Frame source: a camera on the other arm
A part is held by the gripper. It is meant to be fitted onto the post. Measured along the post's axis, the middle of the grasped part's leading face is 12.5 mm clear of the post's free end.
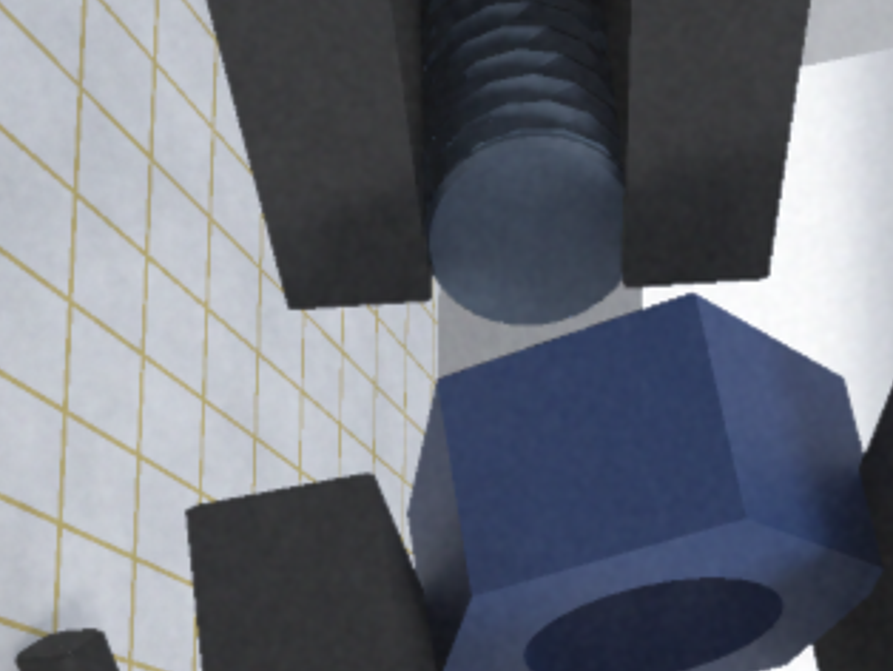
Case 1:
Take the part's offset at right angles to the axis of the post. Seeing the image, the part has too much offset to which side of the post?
The right
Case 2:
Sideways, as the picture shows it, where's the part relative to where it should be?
Too far right
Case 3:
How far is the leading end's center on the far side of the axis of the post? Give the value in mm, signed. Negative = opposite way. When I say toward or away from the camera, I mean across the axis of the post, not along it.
1.4
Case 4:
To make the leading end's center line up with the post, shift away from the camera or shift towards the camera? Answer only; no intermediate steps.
Towards
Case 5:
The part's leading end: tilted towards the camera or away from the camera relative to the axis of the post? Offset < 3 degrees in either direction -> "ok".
Towards
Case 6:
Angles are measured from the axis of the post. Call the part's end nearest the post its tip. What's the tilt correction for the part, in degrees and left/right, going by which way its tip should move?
4.0° right
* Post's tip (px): (533, 244)
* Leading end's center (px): (613, 443)
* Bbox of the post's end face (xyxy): [423, 141, 643, 329]
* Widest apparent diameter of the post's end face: 220 px
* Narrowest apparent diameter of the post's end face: 187 px
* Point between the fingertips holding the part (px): (629, 546)
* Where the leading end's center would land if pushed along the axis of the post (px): (589, 257)
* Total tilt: 11.0 degrees
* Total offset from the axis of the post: 3.2 mm
